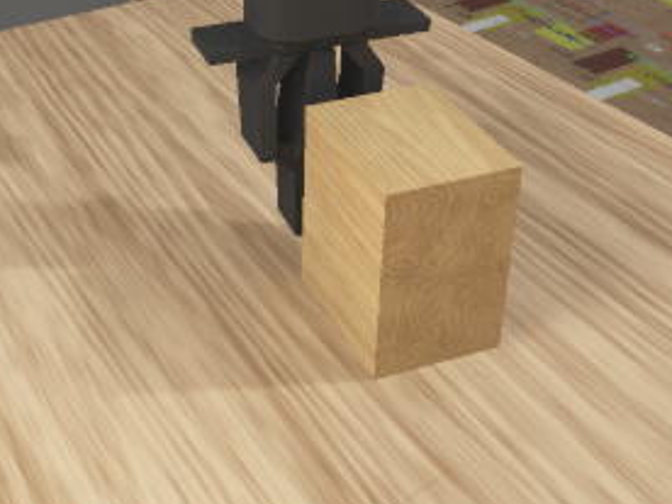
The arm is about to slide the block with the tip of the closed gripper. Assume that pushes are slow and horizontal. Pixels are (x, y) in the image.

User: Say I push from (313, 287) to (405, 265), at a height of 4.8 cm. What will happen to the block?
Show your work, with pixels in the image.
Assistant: In the image, it goes mostly right.
The center of mass is at (402, 225). Projected to the push's height, it's at (403, 210).
The push's line passes below the center of mass.
Pushing right, below the center of mass, turns it counterclockwise.
Answer: It slides, and turns counterclockwise by about 25° (seen from above).
